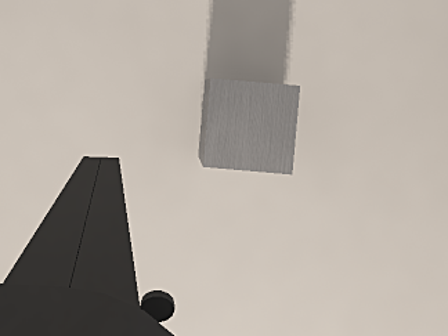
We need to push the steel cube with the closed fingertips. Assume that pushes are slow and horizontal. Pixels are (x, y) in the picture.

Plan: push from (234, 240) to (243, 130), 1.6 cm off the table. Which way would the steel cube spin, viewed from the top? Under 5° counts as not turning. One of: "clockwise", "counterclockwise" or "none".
none
